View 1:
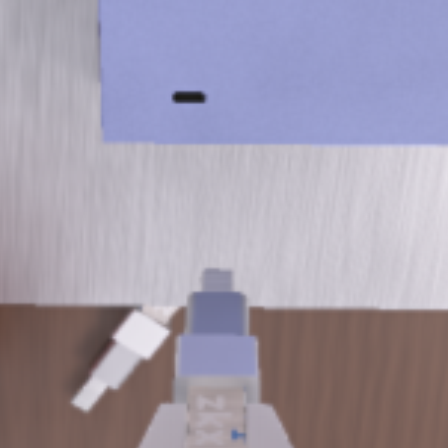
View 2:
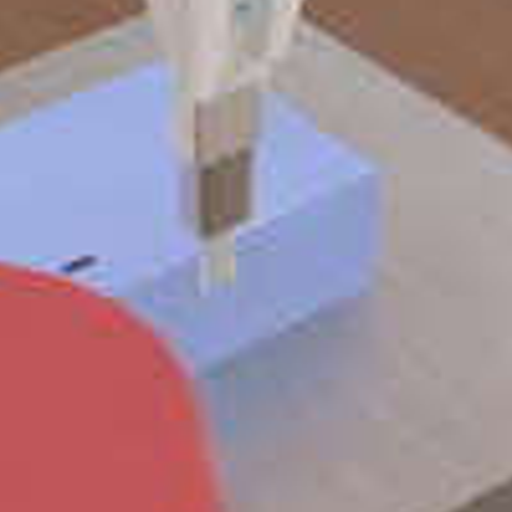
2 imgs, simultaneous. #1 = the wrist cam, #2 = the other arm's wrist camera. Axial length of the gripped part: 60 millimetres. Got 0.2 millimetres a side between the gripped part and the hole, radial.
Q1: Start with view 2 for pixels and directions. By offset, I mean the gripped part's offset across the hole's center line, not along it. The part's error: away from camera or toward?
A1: Toward the camera.
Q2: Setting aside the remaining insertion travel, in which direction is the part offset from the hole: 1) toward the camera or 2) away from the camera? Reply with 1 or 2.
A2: 1
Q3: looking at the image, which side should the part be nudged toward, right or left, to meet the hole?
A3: left
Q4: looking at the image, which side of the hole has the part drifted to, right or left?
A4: right
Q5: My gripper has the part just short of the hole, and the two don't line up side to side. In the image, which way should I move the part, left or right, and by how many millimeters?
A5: Left, 19.1 mm
